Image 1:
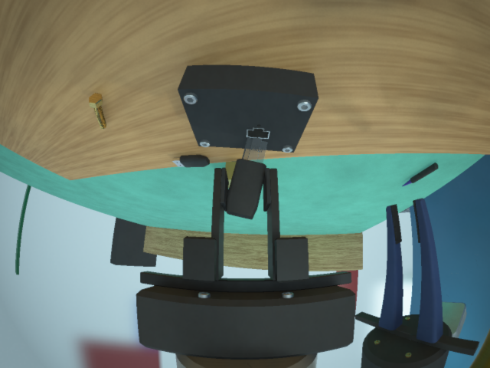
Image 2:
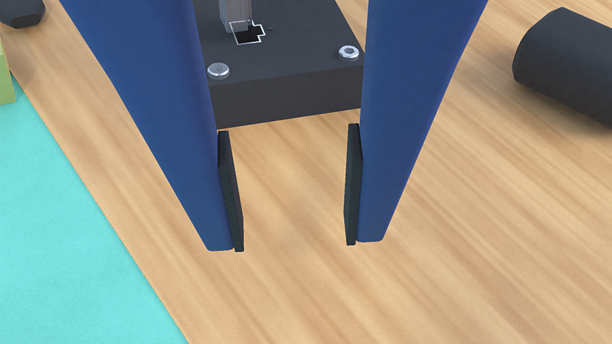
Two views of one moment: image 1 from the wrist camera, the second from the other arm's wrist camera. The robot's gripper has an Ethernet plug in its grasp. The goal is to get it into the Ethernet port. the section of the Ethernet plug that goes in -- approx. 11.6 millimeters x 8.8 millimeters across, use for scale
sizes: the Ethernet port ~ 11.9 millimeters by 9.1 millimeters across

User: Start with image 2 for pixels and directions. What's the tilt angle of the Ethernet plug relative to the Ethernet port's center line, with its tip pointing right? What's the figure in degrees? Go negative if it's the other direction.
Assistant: 2.8

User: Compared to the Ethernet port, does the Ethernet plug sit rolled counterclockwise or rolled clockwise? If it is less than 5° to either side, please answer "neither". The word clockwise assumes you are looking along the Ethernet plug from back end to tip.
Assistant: neither

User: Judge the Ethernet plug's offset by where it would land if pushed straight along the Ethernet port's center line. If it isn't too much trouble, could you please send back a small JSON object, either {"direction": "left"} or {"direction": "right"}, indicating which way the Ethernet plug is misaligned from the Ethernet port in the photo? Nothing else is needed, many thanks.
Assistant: {"direction": "left"}

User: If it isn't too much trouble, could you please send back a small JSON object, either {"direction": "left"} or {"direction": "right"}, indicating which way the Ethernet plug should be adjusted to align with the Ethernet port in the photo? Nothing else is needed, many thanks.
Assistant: {"direction": "right"}

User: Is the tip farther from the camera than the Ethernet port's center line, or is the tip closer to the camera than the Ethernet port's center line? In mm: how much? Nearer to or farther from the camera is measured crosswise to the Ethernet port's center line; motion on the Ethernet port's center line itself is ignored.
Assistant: 1 mm closer

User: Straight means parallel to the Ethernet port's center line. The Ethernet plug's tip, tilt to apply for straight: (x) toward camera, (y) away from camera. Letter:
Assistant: y

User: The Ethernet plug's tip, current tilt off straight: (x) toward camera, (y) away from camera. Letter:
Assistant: x

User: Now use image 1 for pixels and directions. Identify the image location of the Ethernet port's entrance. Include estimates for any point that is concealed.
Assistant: [257, 134]

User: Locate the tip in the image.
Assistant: [257, 142]

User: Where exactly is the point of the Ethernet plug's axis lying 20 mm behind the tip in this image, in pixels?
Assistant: [249, 173]

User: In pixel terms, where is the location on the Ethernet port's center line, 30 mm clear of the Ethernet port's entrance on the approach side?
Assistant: [255, 183]

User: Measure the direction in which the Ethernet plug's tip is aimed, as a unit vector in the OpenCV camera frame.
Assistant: [0.22, -0.92, 0.32]

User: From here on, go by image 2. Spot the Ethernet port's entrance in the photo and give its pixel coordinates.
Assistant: [244, 32]

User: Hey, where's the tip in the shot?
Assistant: [233, 24]

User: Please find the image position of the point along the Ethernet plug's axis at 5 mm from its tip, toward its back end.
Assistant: [232, 10]

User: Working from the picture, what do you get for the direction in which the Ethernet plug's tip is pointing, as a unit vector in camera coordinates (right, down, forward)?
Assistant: [0.01, 0.81, 0.59]

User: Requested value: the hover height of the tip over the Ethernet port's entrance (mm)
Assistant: 3

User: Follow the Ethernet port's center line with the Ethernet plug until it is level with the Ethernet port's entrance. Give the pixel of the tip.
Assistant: [234, 33]

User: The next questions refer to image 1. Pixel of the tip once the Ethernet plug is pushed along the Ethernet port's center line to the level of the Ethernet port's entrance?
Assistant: [257, 137]

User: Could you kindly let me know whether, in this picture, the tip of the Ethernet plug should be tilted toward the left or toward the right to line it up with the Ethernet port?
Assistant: The tip should be tilted toward the left.
